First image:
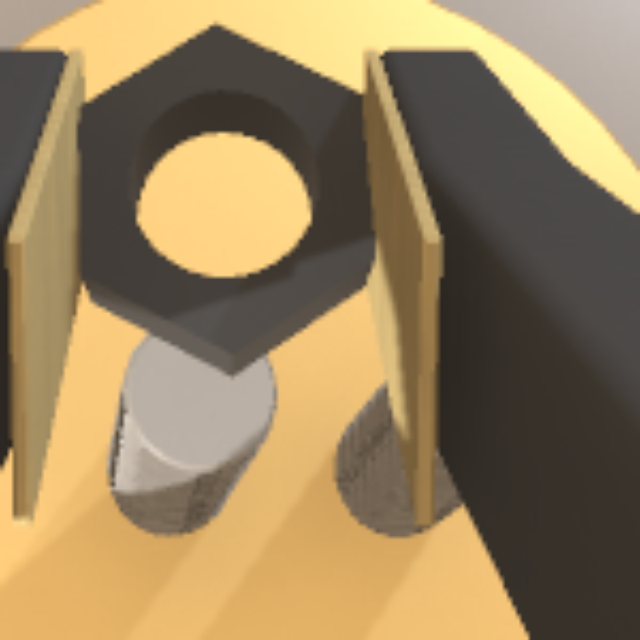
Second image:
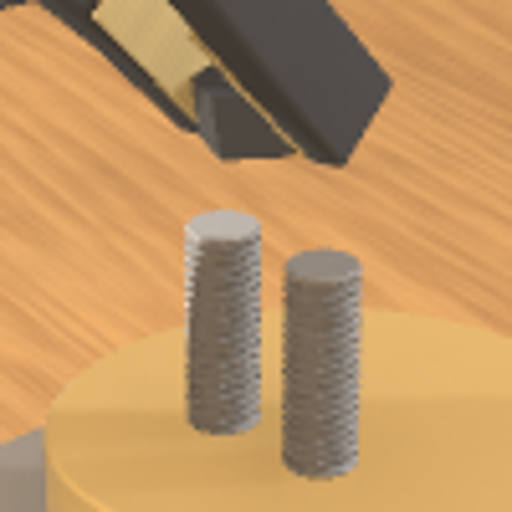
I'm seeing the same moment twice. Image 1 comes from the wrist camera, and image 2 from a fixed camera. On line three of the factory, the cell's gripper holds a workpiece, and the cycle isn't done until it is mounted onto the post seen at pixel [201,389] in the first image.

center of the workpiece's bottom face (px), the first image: [224, 217]
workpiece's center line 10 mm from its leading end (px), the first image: [224, 182]
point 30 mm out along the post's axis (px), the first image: [247, 273]
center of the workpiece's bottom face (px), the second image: [270, 134]
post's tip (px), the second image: [223, 224]
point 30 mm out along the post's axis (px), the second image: [222, 36]
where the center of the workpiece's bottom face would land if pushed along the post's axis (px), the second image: [269, 207]
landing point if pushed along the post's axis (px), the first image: [208, 266]
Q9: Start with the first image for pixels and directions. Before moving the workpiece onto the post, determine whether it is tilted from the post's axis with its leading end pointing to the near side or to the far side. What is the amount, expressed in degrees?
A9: far side, 7 degrees
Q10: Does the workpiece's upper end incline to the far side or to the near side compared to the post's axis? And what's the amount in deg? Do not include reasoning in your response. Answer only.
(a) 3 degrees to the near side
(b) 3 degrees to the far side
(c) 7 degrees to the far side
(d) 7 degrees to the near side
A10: d
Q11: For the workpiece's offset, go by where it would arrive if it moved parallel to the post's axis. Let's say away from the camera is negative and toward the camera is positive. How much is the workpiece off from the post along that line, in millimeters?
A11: -9.0 mm
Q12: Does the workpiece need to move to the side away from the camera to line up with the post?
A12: No
